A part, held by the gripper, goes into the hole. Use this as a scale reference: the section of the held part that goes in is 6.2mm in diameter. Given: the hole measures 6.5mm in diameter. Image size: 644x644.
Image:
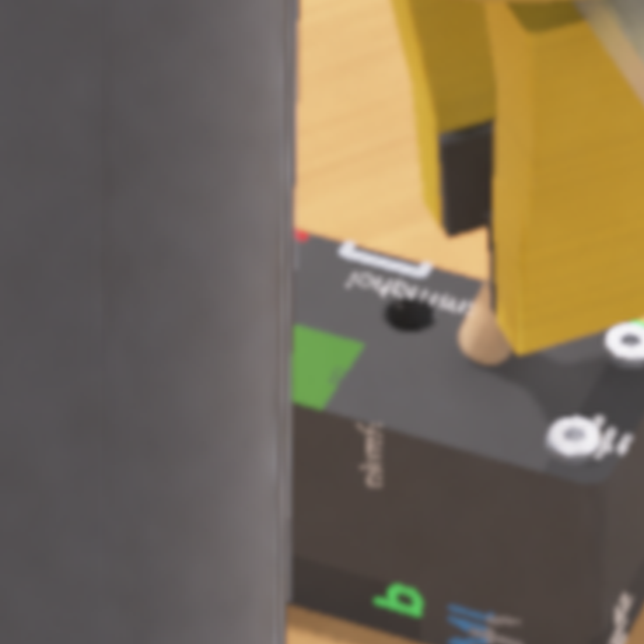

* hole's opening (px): (410, 314)
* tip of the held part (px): (485, 341)
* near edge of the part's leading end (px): (483, 363)
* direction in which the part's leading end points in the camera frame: [-0.29, 0.58, 0.76]
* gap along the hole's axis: 1 mm
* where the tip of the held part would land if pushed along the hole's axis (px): (485, 349)
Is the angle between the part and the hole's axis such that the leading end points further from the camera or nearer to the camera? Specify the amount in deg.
further, 14 deg
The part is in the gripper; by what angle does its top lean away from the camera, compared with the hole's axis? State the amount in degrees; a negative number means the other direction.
-14
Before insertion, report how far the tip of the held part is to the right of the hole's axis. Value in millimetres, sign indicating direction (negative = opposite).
9
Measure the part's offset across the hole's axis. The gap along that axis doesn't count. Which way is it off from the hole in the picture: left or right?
Right
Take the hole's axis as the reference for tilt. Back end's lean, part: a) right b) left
a
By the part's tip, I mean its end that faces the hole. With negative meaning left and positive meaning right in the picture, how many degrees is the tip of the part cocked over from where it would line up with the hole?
-16°
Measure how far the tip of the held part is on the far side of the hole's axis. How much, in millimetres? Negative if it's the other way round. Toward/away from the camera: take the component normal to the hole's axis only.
-6
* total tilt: 21 deg
